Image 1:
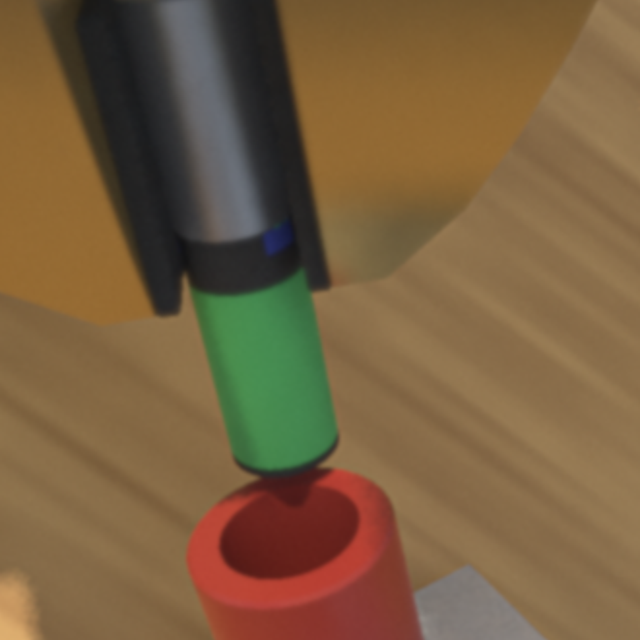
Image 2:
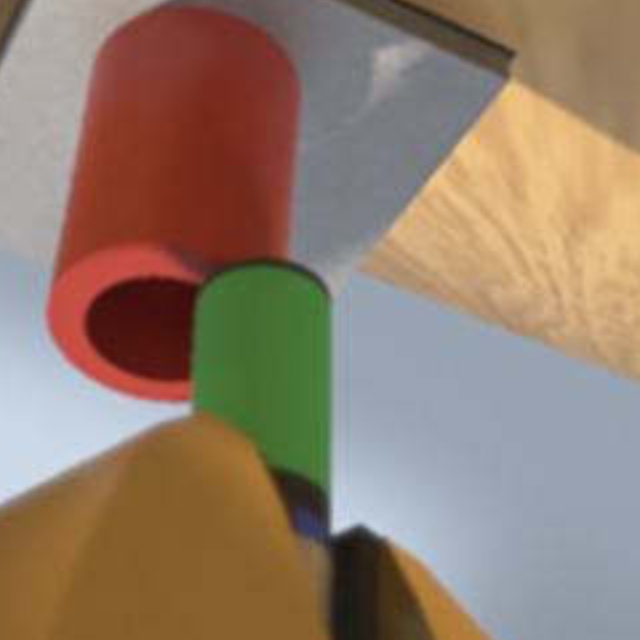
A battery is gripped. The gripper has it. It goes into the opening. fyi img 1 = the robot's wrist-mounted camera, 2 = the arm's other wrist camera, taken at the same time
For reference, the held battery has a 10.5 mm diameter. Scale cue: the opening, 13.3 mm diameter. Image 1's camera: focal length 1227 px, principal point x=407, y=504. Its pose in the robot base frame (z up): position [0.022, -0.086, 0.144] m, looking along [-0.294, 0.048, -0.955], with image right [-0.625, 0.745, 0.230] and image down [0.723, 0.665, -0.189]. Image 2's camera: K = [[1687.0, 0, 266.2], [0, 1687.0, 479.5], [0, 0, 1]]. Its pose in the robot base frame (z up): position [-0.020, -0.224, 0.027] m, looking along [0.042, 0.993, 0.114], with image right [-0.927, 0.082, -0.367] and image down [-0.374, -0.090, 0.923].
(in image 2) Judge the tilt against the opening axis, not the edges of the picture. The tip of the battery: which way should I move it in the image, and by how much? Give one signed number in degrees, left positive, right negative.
-2°
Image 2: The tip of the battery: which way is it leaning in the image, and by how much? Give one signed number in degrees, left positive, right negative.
2°
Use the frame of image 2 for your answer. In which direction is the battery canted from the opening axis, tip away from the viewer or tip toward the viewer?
Toward
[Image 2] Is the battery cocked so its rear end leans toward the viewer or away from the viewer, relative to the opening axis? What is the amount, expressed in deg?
Away, 2 deg
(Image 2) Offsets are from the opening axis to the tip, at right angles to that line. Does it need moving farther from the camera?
Yes.
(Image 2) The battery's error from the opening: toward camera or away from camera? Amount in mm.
Toward camera, 7.2 mm.
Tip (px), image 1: x=286, y=448
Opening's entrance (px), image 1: x=289, y=530
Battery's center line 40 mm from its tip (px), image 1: x=191, y=29
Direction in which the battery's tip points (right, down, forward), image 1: [0.12, 0.78, 0.61]
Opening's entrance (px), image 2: x=163, y=331
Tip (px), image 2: x=264, y=298
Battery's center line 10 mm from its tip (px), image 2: x=261, y=400
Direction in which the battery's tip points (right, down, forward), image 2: [0.02, -0.82, 0.57]
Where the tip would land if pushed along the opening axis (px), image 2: x=266, y=282
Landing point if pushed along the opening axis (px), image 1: x=290, y=462
